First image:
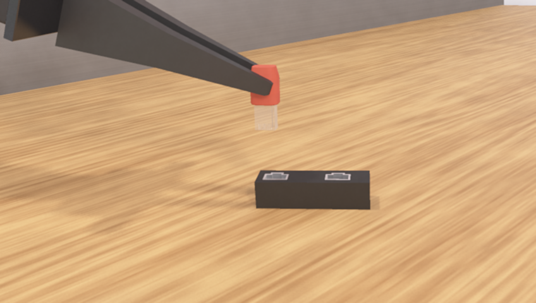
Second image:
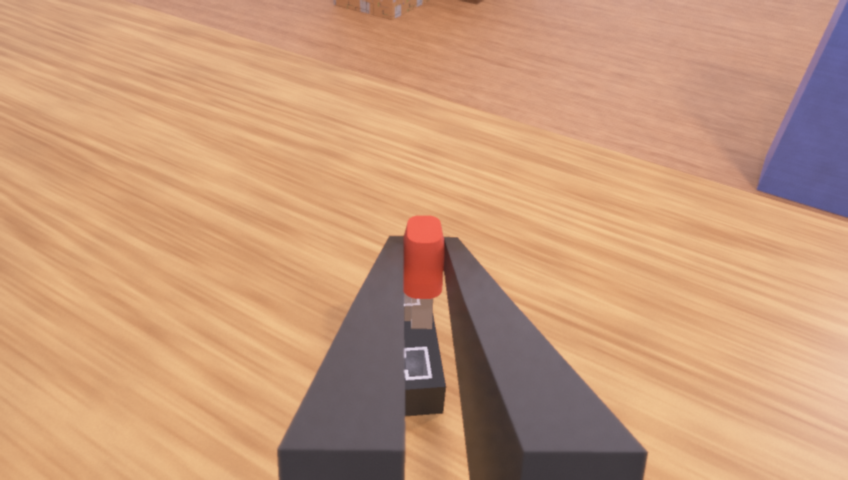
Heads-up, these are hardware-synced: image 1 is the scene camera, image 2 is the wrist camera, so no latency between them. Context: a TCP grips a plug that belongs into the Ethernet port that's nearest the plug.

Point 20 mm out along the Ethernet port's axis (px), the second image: [418, 325]

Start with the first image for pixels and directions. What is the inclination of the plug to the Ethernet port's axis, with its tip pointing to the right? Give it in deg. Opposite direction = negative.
-1
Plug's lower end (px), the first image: [266, 129]
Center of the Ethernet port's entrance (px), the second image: [416, 363]
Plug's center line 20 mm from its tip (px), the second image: [422, 270]

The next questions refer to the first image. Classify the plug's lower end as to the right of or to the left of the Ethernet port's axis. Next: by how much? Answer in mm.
Left, 3.9 mm
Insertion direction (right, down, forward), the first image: [0.05, 0.95, 0.30]
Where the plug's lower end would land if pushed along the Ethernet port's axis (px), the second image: [418, 371]

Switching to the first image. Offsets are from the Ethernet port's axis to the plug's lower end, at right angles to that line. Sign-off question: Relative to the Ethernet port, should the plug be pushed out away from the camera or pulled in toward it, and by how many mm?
In toward the camera, 0.6 mm

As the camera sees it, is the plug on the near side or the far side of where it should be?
the far side

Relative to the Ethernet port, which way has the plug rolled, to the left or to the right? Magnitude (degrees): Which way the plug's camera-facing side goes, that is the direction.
Left, 6°
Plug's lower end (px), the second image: [421, 316]
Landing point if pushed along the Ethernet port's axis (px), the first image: [269, 176]
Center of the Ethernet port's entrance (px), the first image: [275, 176]
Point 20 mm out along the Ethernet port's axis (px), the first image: [274, 144]
